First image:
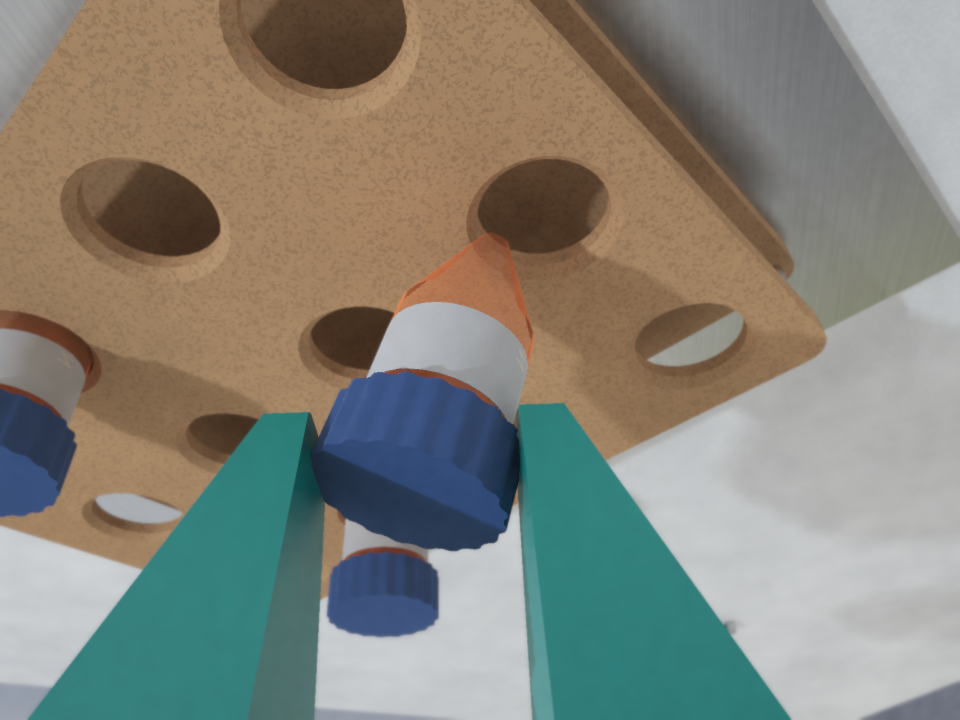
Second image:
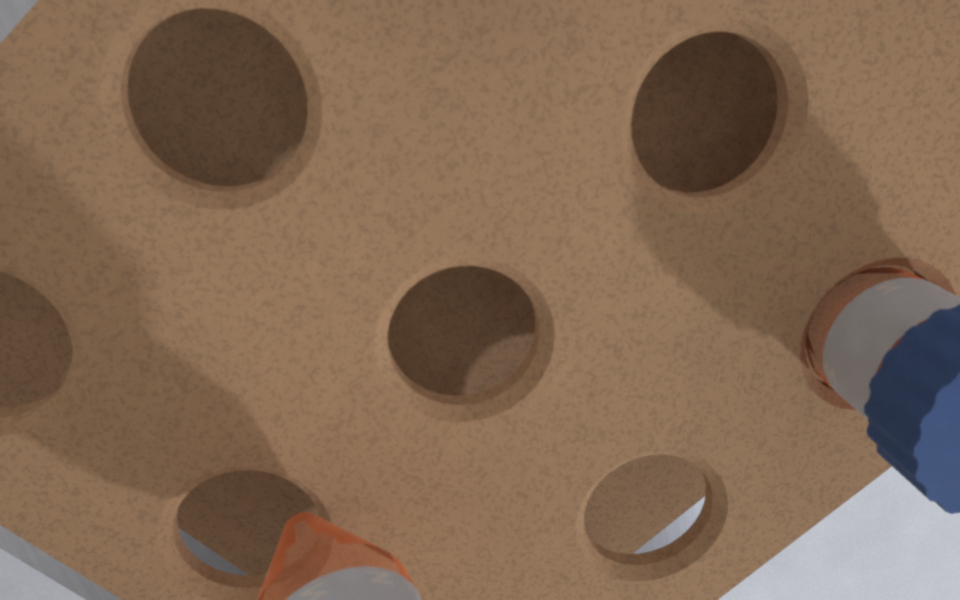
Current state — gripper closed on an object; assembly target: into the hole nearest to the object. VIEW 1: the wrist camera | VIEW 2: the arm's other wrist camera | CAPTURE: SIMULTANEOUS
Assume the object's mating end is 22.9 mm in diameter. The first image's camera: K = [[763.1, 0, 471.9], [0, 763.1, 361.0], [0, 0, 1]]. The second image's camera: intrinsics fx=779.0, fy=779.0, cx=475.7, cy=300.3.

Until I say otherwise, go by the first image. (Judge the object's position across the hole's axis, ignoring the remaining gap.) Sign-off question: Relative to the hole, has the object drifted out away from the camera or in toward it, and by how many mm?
Out away from the camera, 2.0 mm
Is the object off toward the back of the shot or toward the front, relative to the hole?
Toward the back
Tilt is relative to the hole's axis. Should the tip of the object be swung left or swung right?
It should be swung left.
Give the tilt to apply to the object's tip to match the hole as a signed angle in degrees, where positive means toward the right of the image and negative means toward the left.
-16°
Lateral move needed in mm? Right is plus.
9.5 mm
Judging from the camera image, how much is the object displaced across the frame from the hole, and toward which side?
9.5 mm toward the left
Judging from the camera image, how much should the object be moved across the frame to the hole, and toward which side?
9.5 mm toward the right
